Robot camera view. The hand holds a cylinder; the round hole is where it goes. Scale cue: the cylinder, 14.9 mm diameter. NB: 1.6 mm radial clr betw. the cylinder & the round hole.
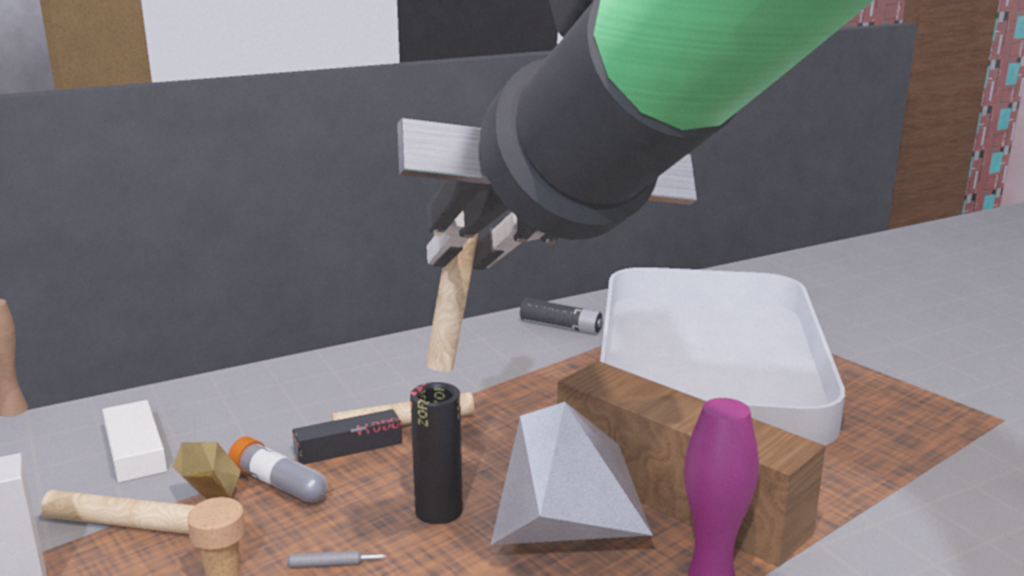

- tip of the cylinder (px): (439, 365)
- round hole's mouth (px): (435, 392)
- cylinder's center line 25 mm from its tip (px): (447, 322)
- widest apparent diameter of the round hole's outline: 34 px
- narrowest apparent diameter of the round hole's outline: 16 px
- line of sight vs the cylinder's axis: 67°
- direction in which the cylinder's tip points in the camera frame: [-0.19, 0.93, 0.31]
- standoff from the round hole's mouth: 13.9 mm
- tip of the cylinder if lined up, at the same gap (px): (434, 369)
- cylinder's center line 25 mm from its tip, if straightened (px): (438, 322)
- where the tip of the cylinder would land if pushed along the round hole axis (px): (440, 388)
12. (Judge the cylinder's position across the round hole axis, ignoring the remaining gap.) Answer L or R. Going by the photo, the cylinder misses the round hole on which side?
R
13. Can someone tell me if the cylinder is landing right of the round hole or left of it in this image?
It's landing right of it.
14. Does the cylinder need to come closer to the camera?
Yes.
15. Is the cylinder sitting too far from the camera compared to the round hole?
Yes
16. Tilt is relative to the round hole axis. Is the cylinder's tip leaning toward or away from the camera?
It's leaning toward the camera.
